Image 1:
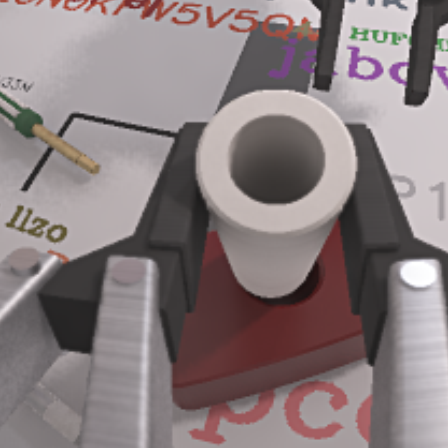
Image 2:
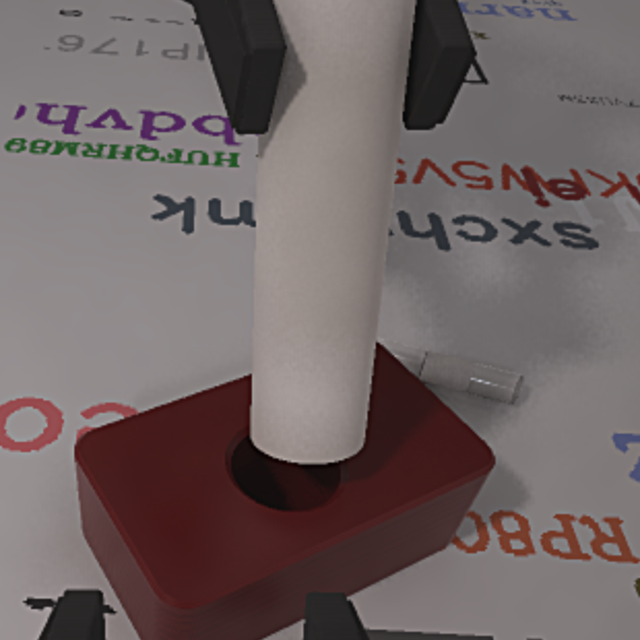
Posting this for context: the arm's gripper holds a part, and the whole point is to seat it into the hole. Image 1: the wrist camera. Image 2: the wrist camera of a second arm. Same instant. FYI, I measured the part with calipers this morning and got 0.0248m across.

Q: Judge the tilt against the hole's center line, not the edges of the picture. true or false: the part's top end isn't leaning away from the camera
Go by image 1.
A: true
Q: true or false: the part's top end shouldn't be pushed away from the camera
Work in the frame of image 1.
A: false
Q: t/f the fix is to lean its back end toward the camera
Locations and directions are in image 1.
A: false
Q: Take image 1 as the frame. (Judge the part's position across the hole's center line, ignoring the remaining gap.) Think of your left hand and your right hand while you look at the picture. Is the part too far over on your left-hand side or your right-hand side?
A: It's too far over on the left-hand side.
